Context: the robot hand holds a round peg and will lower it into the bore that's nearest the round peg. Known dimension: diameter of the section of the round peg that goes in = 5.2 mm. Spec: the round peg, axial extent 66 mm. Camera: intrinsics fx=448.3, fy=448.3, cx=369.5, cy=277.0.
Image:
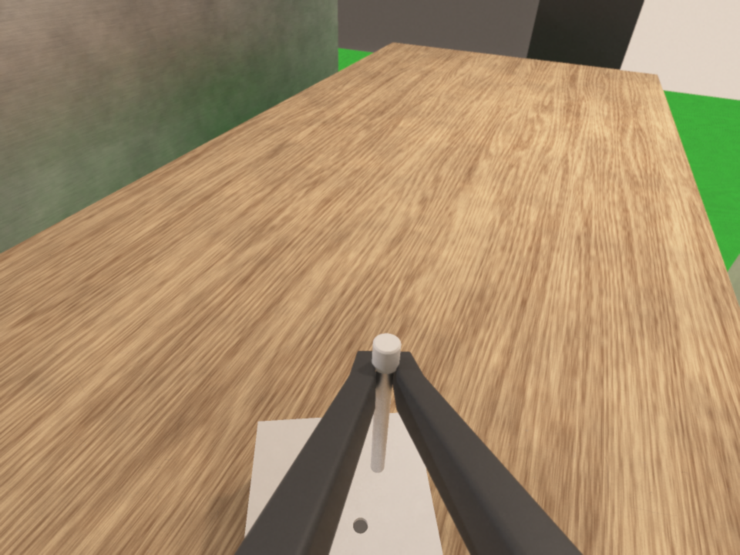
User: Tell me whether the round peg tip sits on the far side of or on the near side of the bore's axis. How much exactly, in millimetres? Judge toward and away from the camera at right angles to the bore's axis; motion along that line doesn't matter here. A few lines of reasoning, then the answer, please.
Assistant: Leading end at [377, 466], bore at [360, 525]
Gap along the axis ≈ 37.6 mm
Pushed straight in, it lands at [373, 513]
Its miss has a component of 13.3 px to the far side
Scale that way ≈ 2.51 px/mm
Offset = 13.3 / 2.51 = 5.3 mm
Answer: far side, 5.3 mm

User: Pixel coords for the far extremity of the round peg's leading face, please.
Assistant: [377, 461]

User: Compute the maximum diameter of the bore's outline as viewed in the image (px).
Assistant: 16 px

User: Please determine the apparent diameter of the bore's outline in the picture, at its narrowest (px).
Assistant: 15 px

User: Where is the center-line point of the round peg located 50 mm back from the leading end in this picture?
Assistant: [384, 380]

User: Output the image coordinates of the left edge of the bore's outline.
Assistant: [352, 524]

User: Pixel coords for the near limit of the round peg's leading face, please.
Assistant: [377, 472]

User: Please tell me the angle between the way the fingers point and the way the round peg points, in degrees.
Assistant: 65°

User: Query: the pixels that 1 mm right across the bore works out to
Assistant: 2.4

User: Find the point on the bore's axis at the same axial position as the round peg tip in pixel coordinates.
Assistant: [362, 479]
